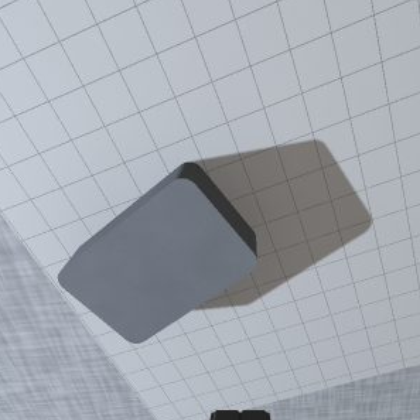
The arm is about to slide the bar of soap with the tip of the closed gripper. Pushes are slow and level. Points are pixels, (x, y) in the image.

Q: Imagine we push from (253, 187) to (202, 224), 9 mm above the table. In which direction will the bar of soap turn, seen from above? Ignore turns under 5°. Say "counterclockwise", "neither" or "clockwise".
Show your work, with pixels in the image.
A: In the image, it goes mostly left.
The center of mass is at (161, 258).
The push's line passes through the center of mass.
Pushing left, through the center of mass, slides it with almost no turn.
Answer: neither
